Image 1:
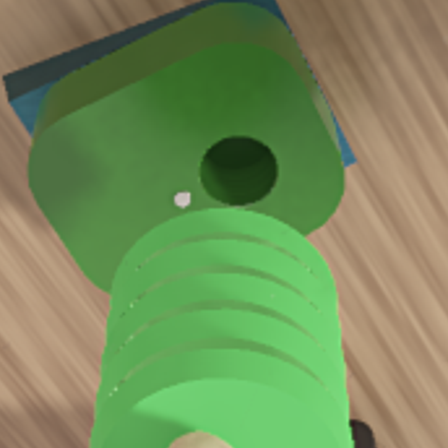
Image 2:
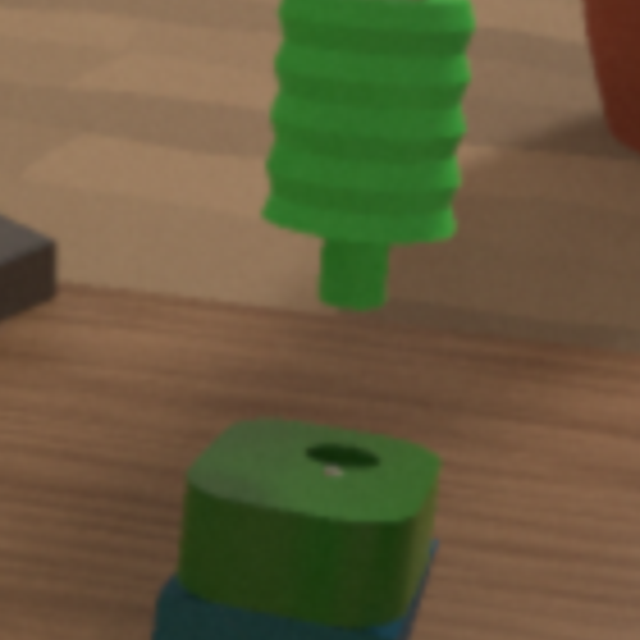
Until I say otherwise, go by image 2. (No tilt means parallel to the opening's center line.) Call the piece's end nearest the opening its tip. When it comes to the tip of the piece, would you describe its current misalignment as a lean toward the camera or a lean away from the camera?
Away
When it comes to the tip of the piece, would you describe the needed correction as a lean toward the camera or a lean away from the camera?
Toward
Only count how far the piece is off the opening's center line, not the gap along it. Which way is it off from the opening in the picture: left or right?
Left
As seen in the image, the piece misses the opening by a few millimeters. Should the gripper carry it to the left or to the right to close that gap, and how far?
To the right, 1.3 mm
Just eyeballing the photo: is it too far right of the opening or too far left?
It's too far left.
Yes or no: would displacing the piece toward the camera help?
No
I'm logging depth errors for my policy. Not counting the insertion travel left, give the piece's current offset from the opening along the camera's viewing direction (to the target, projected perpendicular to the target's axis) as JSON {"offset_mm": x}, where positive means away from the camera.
{"offset_mm": -2.0}
